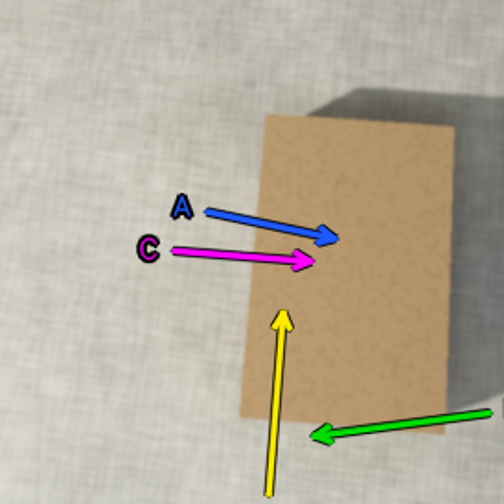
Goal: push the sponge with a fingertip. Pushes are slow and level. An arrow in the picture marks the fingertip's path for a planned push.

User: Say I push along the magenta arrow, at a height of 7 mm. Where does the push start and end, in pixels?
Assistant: From (174, 250) to (310, 261)

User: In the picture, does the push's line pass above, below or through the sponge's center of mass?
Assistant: Through it

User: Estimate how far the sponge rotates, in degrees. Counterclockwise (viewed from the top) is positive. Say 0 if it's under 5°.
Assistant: 0
